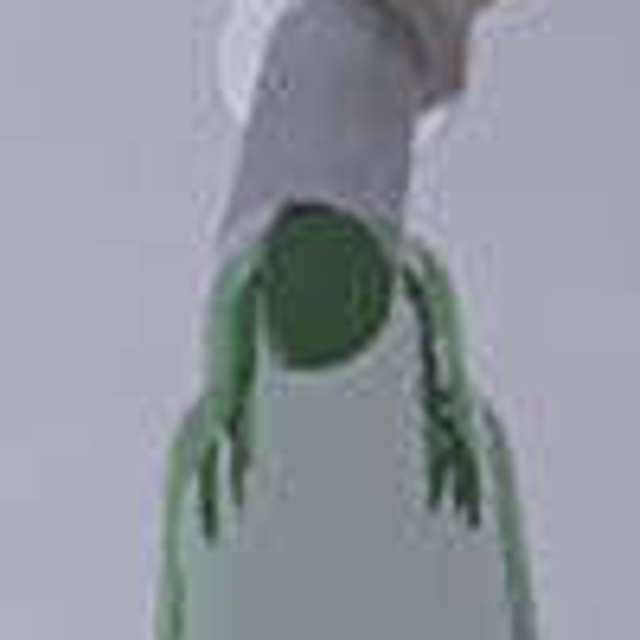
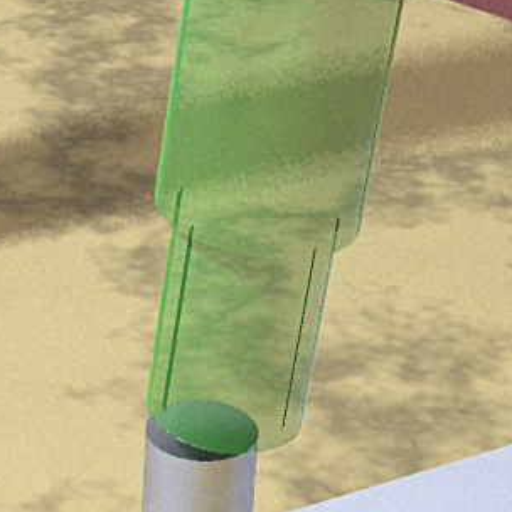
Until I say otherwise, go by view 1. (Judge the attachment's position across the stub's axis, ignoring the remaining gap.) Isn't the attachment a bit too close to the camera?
No

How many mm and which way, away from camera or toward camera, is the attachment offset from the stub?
1.0 mm away from the camera.

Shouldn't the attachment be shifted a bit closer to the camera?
Yes

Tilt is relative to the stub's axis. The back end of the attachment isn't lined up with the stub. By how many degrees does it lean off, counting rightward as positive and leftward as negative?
+5°

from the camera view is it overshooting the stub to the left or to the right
to the right

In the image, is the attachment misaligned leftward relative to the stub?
No

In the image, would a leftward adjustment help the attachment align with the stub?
Yes
